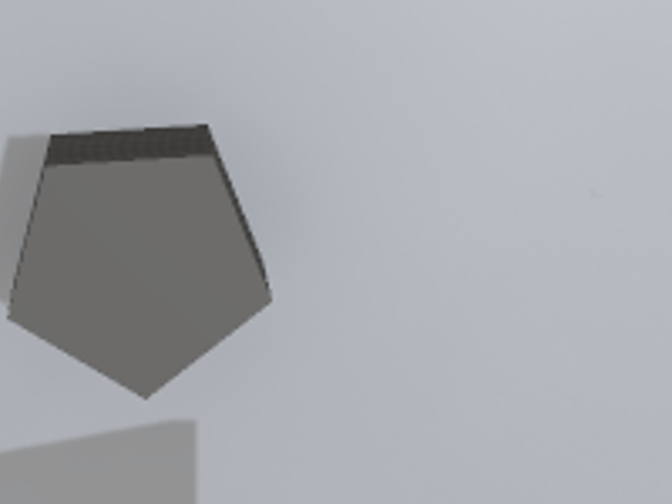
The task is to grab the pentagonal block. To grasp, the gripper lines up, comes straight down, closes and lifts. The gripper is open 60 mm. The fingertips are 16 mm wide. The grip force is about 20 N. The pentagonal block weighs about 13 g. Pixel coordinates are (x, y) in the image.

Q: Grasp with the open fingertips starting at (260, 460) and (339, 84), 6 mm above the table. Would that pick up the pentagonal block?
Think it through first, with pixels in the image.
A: Way in: clear.
The fingers overlap it by 9 mm from their tips.
They only catch its edge, so the first finger pushes it aside.
Answer: No
